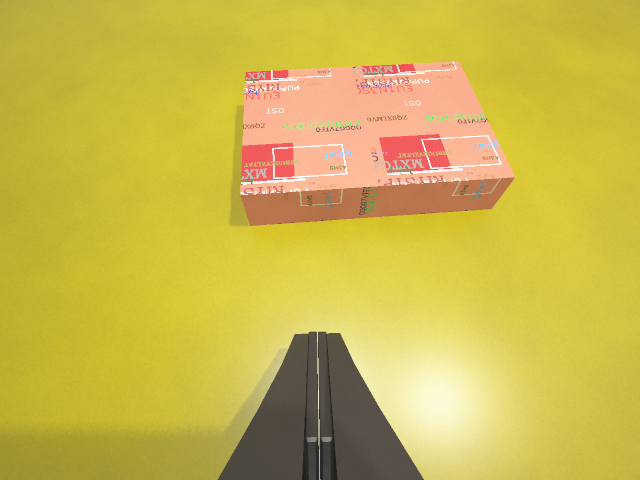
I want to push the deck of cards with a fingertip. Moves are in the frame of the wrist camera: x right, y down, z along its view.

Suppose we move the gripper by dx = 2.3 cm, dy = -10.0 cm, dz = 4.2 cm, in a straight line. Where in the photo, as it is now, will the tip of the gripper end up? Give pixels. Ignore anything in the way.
(377, 62)

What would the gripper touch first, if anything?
The deck of cards
